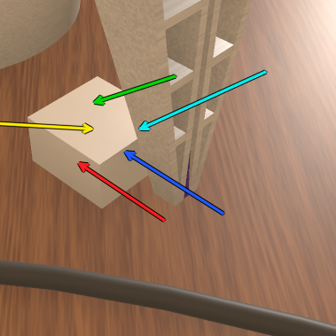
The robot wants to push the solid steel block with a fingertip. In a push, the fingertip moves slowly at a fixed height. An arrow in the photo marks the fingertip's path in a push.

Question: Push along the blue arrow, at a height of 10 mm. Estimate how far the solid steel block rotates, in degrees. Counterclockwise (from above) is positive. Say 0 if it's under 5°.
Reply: 0

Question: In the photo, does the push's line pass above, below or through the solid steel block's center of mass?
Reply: Through it

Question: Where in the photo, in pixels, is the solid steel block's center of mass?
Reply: (99, 139)

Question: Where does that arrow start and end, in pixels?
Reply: From (222, 213) to (126, 152)
